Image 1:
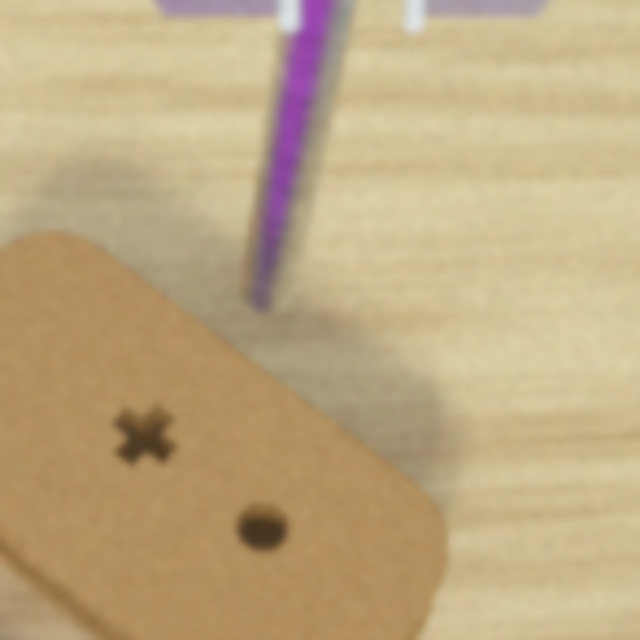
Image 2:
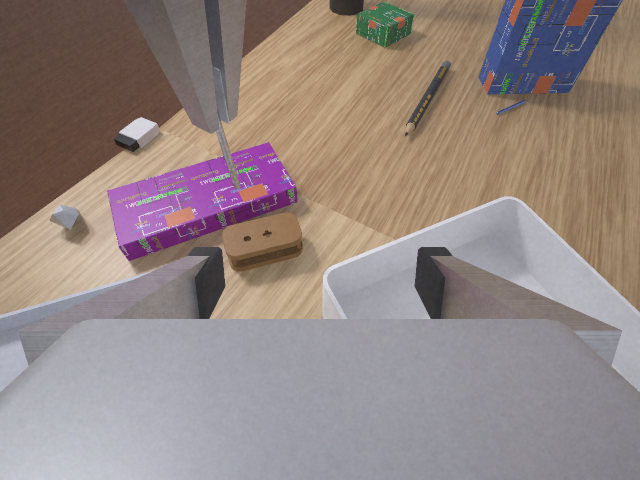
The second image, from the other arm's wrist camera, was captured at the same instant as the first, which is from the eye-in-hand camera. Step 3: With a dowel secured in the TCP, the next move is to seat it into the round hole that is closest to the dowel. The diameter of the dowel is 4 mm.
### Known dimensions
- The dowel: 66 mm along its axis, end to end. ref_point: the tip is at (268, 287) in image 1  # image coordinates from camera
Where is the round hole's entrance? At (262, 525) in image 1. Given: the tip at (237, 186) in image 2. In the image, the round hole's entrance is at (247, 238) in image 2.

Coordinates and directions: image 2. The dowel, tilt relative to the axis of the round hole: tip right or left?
right
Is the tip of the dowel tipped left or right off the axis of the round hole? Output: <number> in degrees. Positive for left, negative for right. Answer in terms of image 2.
-3
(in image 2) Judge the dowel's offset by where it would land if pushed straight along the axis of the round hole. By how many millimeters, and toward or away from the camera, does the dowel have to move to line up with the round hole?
1.9 mm away from the camera.
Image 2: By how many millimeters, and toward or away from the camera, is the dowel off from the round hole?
1.9 mm toward the camera.
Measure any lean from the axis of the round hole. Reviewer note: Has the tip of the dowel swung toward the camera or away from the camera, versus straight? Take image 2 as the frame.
The tip has swung 2° away from the camera.
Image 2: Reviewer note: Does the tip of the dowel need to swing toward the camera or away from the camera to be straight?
The tip needs to swing 2° toward the camera.
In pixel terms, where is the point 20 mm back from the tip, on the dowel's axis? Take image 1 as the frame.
(290, 165)
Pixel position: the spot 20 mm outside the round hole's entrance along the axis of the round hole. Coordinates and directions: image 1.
(264, 462)
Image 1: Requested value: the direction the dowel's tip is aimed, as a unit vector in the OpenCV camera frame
[-0.10, 0.47, 0.88]
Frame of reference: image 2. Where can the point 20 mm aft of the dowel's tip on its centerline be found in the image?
(229, 162)
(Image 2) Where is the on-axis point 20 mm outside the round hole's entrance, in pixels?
(242, 220)
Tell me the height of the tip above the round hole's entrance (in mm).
53.4
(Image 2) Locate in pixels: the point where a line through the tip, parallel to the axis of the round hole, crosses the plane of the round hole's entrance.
(250, 240)
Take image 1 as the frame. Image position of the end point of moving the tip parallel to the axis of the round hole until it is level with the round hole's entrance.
(262, 501)
